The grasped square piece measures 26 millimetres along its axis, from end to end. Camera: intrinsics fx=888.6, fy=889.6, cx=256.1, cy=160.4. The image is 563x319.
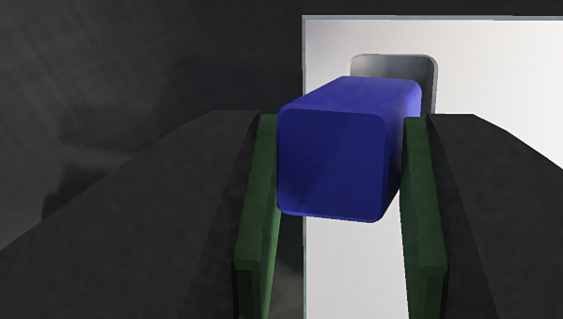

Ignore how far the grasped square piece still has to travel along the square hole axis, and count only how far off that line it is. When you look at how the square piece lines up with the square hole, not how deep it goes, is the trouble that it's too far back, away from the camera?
No
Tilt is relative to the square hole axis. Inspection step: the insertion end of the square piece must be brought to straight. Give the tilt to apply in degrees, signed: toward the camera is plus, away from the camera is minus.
19°
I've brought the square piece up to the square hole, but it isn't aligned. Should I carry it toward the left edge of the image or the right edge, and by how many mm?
The right edge, 2.2 mm
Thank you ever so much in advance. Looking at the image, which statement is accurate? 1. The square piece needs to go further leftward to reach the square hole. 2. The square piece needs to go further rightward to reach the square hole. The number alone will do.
2
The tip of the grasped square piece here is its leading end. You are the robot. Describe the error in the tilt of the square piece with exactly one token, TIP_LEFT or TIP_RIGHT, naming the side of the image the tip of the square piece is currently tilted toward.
TIP_RIGHT
